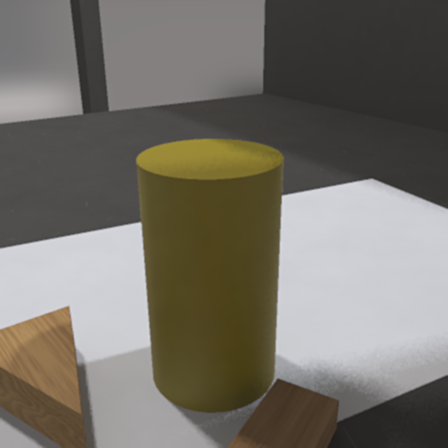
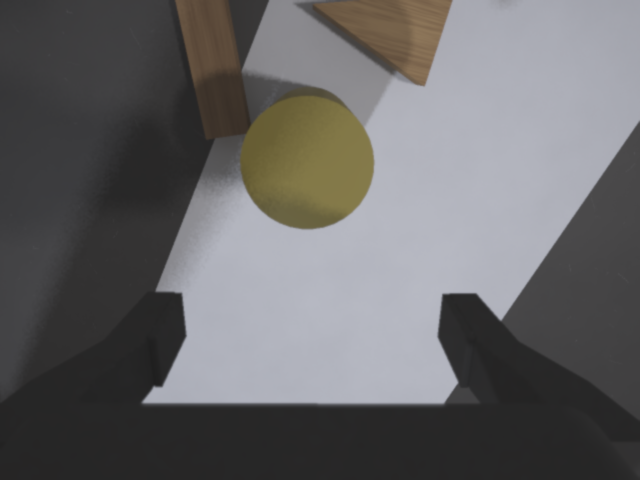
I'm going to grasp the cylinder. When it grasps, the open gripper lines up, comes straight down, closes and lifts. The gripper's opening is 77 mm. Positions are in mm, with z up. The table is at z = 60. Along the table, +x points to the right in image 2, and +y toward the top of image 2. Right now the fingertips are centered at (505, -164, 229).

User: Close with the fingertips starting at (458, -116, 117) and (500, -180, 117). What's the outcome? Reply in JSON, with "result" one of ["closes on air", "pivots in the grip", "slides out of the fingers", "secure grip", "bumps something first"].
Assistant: {"result": "slides out of the fingers"}
